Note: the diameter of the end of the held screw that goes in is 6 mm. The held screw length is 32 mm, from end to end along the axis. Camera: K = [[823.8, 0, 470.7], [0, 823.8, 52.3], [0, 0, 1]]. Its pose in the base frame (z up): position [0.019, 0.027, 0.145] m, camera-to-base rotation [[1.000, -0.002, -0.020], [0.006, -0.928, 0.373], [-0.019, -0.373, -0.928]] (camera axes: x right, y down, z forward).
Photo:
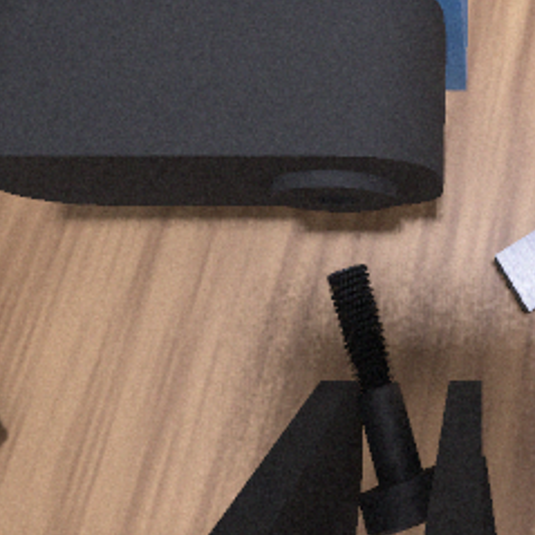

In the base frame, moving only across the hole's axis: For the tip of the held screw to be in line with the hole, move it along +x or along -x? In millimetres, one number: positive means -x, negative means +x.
2.1
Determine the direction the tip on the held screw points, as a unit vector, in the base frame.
[-0.32, 0.95, 0.00]
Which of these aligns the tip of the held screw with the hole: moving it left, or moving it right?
left
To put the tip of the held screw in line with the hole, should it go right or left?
left
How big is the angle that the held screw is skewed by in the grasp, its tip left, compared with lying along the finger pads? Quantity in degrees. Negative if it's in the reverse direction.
18.5
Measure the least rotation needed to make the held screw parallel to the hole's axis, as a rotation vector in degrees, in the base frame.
[0, 0, -18]
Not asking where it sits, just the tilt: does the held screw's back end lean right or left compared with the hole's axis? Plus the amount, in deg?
18.2° right
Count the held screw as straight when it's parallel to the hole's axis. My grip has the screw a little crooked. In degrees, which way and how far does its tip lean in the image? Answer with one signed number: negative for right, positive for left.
18.2°
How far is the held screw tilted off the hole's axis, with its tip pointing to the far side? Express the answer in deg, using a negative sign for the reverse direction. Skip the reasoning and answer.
3.1
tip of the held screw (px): x=346, y=271
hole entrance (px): x=334, y=200
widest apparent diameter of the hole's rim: 49 px
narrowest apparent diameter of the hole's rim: 10 px
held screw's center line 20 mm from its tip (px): x=386, y=422
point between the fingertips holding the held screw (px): x=407, y=439
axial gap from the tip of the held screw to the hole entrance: 9.5 mm
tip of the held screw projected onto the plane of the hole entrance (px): x=350, y=202
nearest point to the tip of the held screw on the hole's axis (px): x=329, y=270
